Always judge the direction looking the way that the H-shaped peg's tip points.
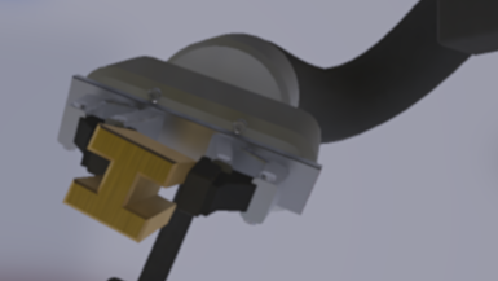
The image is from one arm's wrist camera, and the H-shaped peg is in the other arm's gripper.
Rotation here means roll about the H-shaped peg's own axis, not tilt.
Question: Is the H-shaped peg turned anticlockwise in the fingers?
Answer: yes
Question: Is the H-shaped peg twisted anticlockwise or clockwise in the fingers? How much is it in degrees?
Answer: anticlockwise, 5°
